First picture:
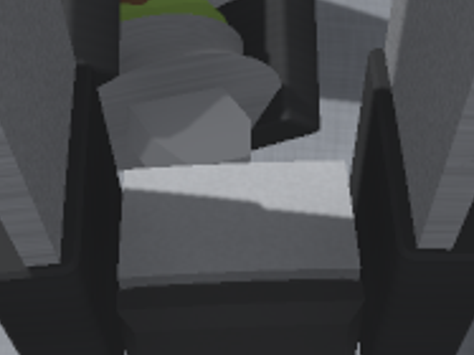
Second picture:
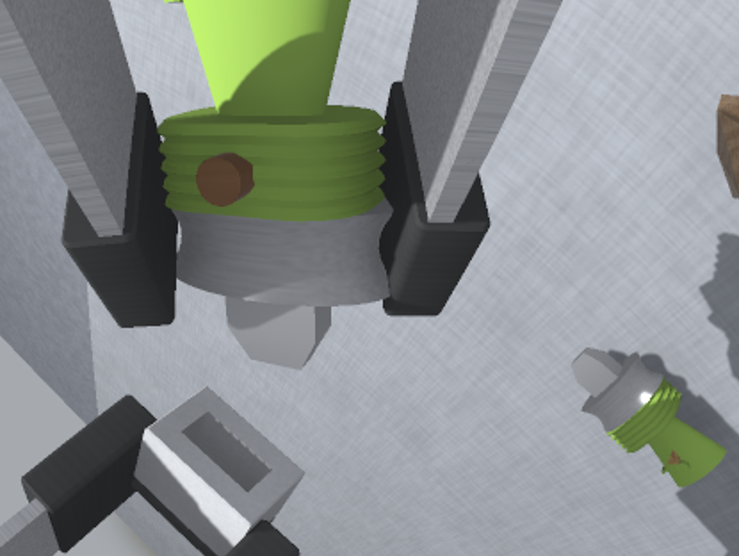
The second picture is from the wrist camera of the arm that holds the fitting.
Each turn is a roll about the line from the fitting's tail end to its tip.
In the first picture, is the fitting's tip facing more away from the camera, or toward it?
Toward

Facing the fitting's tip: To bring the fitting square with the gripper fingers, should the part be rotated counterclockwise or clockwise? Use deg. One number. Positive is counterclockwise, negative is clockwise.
-27
